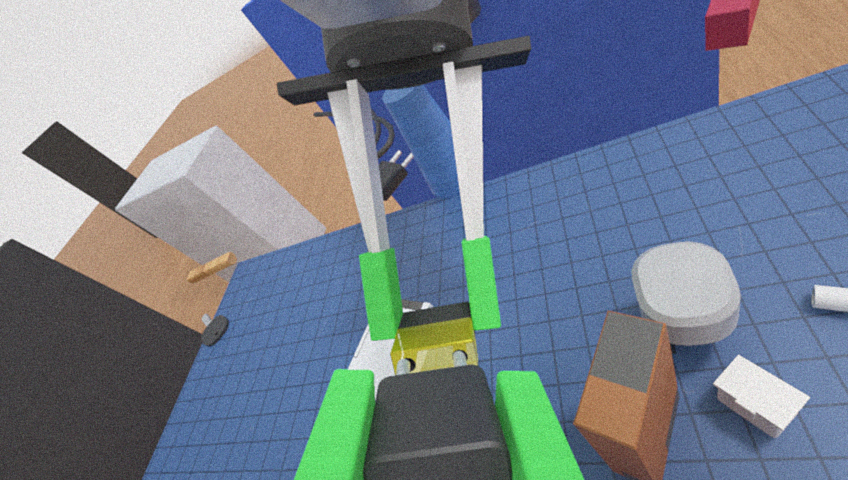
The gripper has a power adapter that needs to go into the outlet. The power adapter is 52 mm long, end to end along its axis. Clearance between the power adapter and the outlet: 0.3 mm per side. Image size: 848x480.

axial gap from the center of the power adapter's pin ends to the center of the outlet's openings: 0.7 cm
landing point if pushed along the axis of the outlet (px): [432, 350]
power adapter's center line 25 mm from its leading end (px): [433, 404]
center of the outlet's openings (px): [433, 361]
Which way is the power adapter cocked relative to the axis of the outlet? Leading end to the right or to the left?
left
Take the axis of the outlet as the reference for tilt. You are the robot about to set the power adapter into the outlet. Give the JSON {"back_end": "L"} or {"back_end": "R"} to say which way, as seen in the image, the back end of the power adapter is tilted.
{"back_end": "R"}
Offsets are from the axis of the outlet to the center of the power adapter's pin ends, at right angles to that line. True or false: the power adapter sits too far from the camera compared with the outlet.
False
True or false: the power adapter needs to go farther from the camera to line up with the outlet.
True
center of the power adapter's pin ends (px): [431, 360]
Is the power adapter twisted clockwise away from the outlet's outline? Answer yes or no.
Yes
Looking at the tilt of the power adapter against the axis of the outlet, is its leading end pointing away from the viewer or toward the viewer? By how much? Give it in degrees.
1° away
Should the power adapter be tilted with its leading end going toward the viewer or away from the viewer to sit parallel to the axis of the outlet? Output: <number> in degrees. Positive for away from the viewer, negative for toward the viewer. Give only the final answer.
-1
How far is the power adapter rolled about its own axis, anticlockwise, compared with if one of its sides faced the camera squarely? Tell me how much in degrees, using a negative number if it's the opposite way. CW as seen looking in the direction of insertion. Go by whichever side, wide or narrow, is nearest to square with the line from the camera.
+5
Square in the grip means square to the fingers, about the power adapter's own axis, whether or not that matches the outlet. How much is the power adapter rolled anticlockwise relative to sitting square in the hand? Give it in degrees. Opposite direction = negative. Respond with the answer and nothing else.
+9
